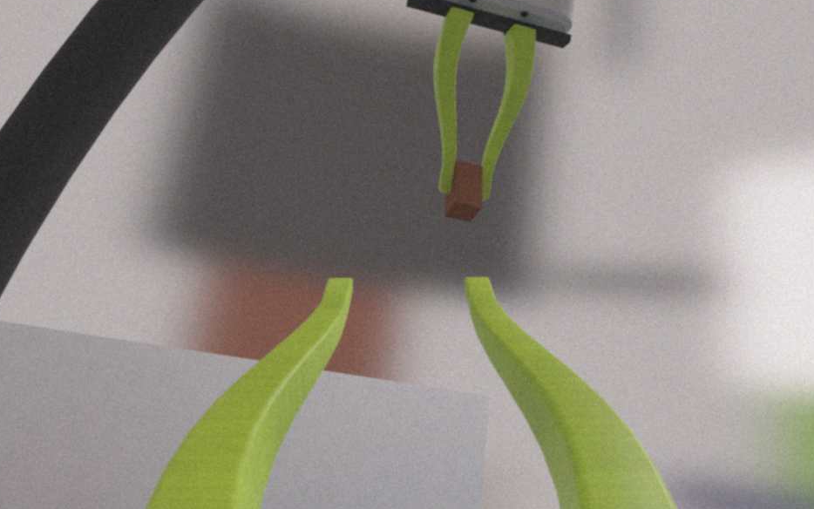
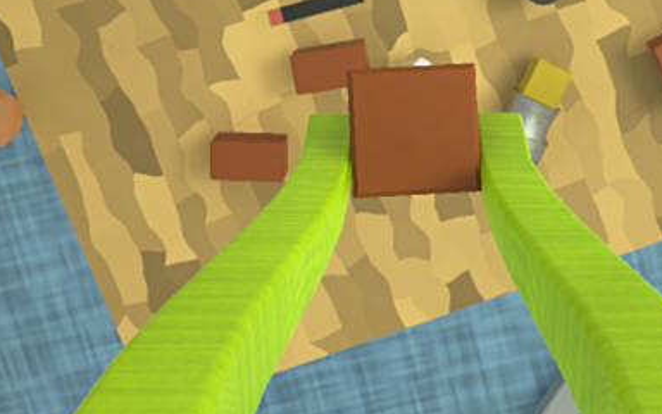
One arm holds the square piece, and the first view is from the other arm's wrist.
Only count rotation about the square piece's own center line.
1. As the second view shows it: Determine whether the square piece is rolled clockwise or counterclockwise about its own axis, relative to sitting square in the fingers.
counterclockwise
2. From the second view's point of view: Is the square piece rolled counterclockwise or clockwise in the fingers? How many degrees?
3° counterclockwise
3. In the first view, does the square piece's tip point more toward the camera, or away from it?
toward
